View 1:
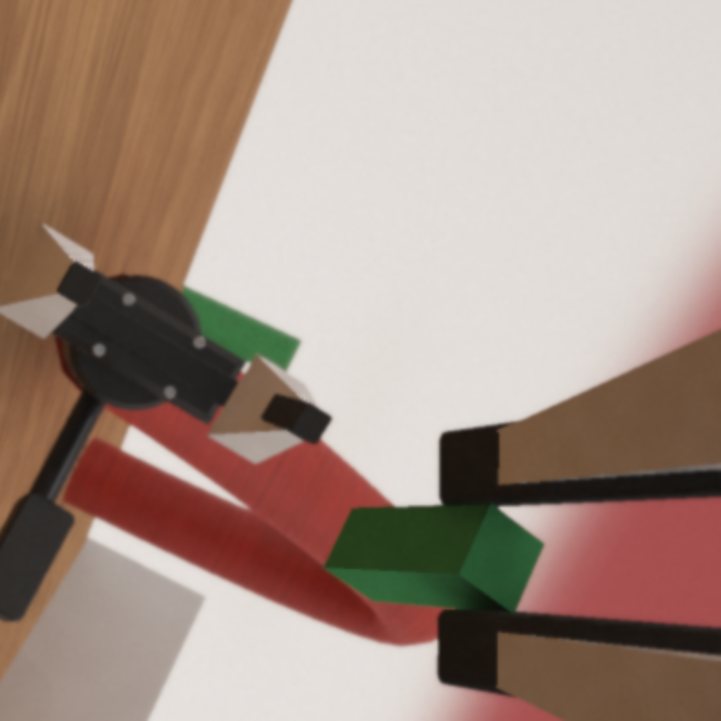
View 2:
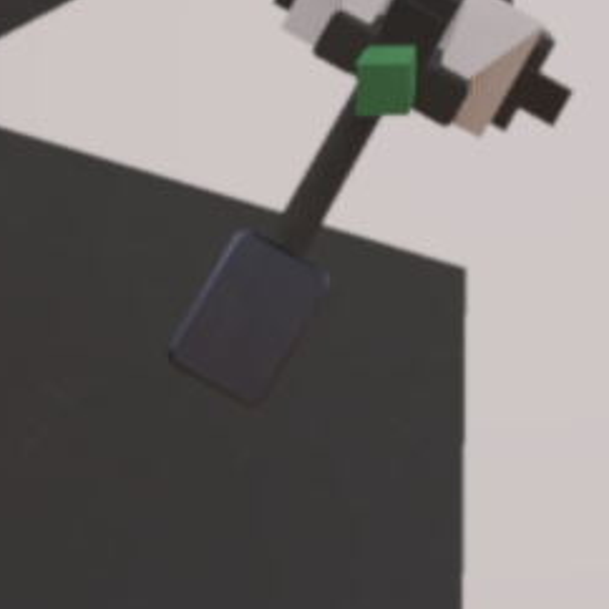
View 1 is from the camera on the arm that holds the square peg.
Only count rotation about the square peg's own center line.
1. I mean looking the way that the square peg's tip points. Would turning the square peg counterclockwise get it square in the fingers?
yes
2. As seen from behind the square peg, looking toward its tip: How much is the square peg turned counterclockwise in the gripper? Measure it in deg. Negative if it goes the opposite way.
-29
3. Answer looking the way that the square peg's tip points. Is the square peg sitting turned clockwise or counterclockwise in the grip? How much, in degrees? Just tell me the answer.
29 degrees clockwise
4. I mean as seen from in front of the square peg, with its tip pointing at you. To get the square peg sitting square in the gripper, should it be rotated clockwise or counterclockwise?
clockwise
